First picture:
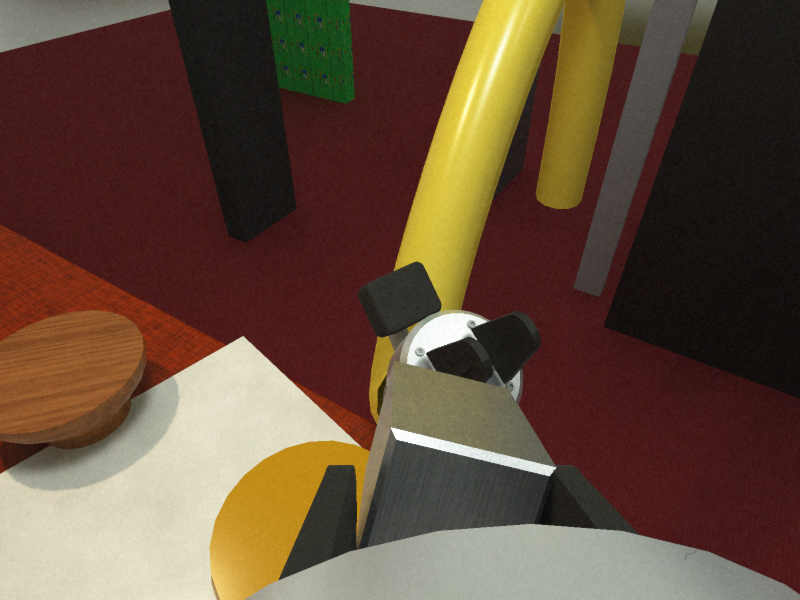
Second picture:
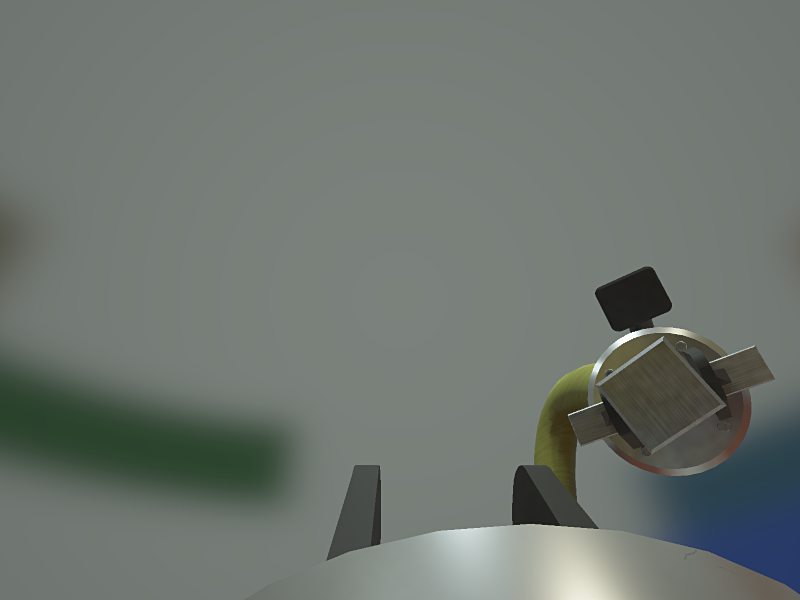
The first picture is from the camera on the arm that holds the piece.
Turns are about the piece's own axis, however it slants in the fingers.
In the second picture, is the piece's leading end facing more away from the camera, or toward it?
Toward
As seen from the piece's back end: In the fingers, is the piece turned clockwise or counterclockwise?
Clockwise
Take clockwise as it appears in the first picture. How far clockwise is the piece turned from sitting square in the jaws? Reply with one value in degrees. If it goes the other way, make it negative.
14
